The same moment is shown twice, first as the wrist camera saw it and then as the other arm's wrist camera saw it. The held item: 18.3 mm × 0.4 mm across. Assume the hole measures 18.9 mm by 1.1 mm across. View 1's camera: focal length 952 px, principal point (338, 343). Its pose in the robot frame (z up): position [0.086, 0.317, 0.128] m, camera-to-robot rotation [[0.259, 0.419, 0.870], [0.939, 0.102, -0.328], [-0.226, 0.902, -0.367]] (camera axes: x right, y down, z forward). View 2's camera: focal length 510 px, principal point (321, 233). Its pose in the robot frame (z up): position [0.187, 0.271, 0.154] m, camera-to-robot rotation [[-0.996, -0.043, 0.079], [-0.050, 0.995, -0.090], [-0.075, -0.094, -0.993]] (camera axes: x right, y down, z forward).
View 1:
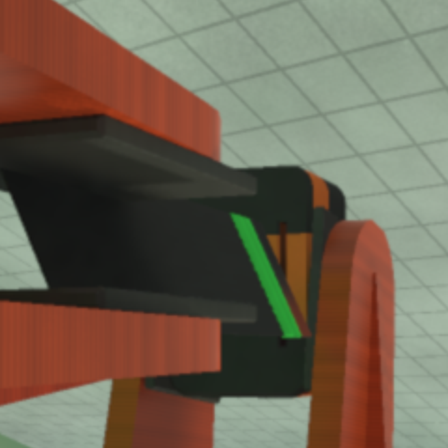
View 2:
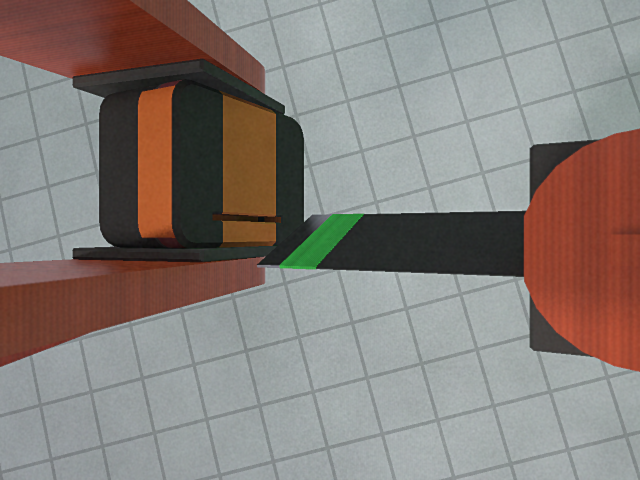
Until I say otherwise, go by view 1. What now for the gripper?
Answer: Twist the held item 26 deg clockwise, as seen from its tail end. Move the held item 0.7 mm down in the image and 3.3 mm farther from the camera. Then push it straight in.
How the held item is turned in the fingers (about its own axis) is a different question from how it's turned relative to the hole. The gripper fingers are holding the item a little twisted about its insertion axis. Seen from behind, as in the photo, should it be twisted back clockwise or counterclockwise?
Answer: Clockwise
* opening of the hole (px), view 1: (282, 284)
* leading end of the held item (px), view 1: (284, 279)
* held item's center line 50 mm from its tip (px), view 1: (79, 241)
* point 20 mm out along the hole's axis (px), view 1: (223, 274)
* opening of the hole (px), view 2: (251, 218)
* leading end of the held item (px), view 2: (287, 238)
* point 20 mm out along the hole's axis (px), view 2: (359, 216)
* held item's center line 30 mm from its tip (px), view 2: (476, 239)
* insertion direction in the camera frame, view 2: [-0.88, 0.00, 0.48]
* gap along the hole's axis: 7.1 mm
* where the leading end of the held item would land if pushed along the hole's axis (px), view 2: (251, 238)
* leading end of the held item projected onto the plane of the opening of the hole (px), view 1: (303, 282)
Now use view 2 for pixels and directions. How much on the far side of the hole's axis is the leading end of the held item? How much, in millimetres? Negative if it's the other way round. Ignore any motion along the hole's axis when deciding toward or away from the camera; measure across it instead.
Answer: 0.1
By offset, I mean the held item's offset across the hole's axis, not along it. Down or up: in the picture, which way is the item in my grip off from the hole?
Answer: down
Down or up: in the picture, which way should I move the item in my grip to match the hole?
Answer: up
